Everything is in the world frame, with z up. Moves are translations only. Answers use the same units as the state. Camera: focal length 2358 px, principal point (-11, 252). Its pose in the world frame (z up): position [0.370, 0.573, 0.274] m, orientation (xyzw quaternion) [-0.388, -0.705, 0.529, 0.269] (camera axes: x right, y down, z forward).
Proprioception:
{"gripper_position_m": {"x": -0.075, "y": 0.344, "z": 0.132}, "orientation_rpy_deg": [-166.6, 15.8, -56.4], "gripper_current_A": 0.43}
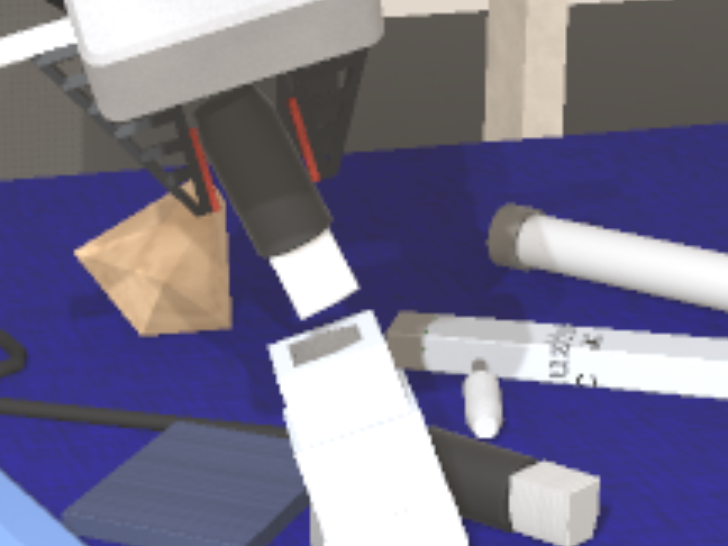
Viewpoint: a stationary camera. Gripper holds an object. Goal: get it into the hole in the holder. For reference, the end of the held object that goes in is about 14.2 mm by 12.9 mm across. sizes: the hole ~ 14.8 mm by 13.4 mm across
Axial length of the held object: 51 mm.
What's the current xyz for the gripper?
{"x": -0.075, "y": 0.344, "z": 0.132}
